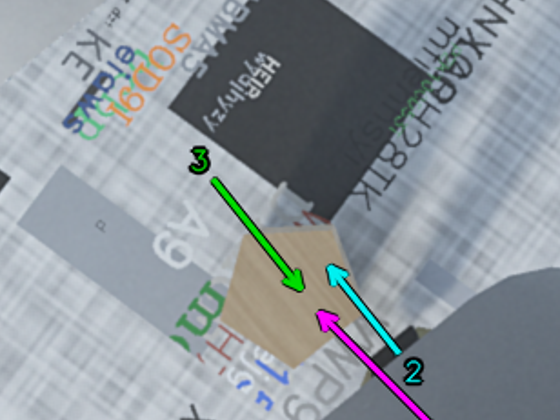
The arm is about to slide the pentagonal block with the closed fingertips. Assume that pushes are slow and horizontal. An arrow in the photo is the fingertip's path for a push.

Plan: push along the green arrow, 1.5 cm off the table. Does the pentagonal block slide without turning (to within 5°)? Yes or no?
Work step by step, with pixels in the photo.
The push goes from [214, 180] to [300, 287].
In the photo, it goes mostly down.
The center of mass is at [295, 283].
The push's line passes through the center of mass.
Pushing down, through the center of mass, slides it with almost no turn.
Answer: Yes
